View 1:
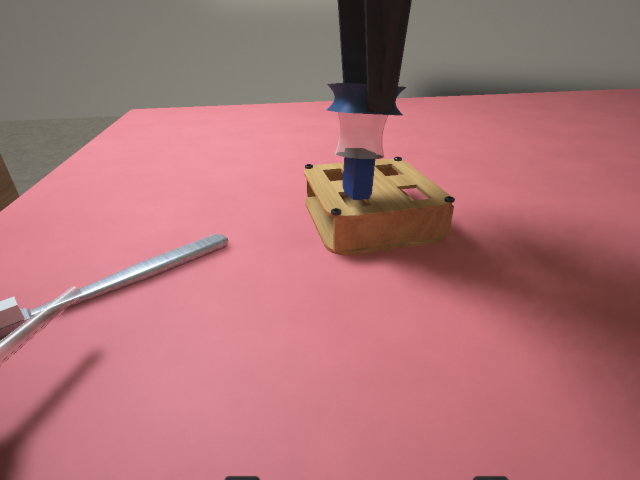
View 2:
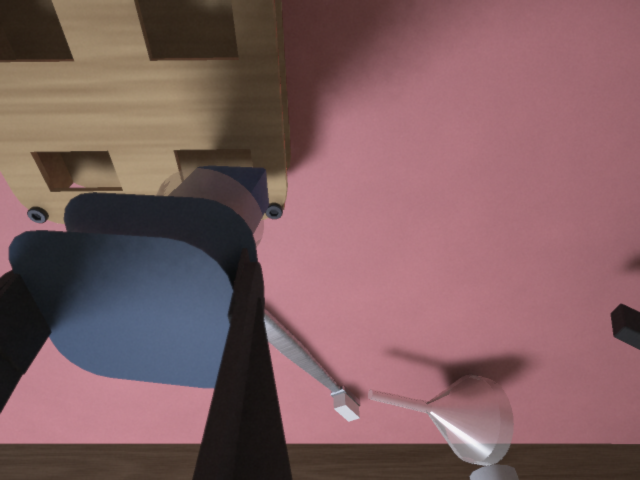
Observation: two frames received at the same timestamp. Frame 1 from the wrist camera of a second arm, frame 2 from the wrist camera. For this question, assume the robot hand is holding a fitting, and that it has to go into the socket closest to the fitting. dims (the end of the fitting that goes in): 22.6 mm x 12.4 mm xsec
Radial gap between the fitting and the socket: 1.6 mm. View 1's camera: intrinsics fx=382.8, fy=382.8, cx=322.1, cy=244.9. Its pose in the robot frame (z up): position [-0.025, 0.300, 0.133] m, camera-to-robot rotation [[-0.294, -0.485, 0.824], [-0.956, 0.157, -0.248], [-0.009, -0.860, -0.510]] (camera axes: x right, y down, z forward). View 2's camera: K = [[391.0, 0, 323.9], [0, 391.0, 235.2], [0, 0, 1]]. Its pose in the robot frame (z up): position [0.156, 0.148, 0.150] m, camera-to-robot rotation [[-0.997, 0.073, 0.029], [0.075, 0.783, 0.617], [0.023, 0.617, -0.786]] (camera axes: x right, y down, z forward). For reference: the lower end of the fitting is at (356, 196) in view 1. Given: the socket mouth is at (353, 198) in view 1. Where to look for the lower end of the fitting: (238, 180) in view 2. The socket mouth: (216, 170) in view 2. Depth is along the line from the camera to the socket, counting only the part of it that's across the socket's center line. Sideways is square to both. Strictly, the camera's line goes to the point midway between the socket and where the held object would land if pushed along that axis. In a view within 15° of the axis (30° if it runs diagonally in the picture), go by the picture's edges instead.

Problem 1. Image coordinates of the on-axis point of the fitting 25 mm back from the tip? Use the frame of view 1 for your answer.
(359, 156)
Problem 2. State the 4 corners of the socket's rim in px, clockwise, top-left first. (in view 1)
(337, 192), (359, 190), (371, 205), (348, 207)
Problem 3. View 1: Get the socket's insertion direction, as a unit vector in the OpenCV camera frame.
[0.01, 0.86, 0.51]
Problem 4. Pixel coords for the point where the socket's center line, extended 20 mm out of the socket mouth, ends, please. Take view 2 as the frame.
(203, 201)
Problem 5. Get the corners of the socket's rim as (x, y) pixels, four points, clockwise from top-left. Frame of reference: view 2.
(173, 149), (250, 148), (255, 188), (183, 189)
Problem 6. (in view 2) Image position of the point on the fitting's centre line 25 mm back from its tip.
(210, 216)
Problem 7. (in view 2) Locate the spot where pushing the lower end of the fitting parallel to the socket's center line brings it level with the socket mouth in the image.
(240, 172)
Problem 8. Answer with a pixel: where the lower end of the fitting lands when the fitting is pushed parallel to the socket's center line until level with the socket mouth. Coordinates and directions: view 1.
(355, 203)
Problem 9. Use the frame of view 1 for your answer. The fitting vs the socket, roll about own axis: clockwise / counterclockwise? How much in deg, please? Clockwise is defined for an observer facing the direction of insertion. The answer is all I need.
1 deg counterclockwise
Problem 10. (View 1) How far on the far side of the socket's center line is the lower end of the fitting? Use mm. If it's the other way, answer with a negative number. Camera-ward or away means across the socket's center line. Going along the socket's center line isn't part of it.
-8
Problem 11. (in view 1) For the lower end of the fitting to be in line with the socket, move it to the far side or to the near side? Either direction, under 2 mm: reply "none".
far side
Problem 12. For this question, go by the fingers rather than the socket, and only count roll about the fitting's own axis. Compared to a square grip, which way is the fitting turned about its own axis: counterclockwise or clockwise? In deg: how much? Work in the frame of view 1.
0 deg
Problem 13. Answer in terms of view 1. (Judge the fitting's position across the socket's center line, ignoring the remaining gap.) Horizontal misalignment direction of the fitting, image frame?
right
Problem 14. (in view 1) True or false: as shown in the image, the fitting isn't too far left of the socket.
True
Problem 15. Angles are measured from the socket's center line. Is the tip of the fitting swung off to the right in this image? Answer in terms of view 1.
No.
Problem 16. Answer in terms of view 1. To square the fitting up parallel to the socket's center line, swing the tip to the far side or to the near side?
far side
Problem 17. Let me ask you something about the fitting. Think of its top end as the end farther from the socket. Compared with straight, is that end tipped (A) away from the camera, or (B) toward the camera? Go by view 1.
A
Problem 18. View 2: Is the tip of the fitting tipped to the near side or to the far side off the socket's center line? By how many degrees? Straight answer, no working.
1 deg to the far side
